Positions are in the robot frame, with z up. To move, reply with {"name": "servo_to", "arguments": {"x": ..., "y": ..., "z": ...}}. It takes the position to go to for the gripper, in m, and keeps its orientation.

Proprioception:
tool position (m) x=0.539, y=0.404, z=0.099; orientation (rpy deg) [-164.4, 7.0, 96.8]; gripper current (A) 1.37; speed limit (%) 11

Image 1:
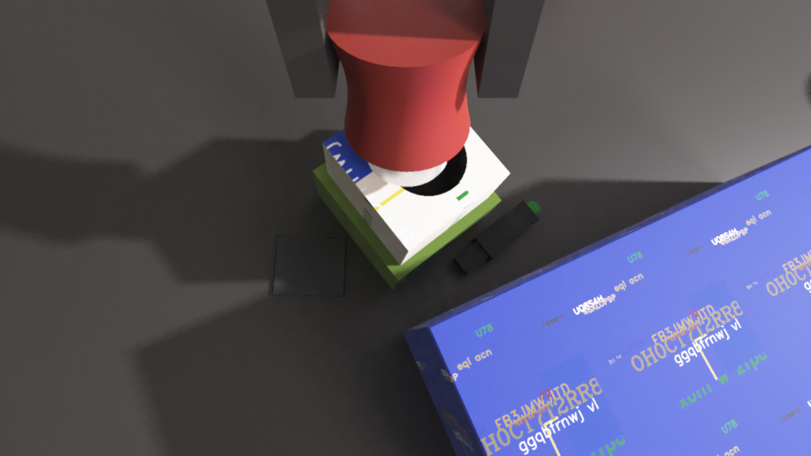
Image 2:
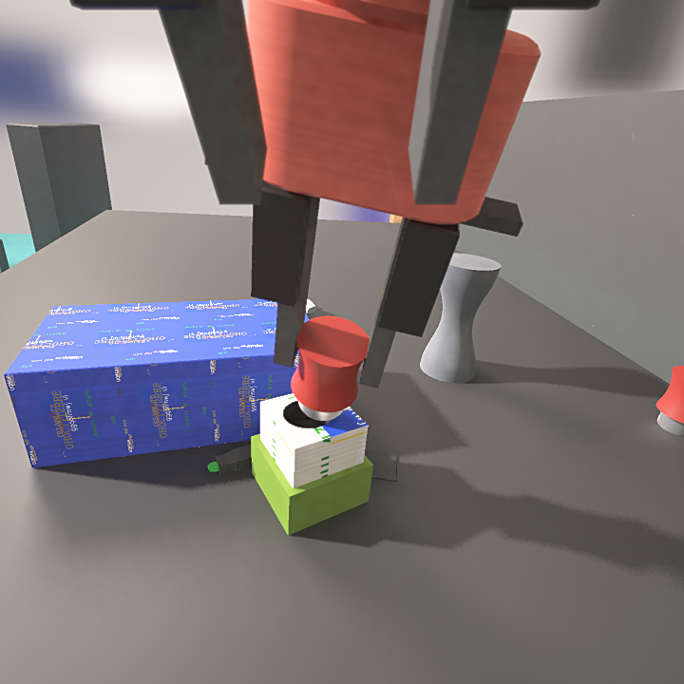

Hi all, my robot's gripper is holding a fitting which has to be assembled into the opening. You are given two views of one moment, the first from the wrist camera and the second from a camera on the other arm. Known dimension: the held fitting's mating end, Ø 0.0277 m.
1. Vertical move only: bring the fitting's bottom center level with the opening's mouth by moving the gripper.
{"name": "servo_to", "arguments": {"x": 0.539, "y": 0.404, "z": 0.092}}
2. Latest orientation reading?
[-164.4, 7.0, 96.8]
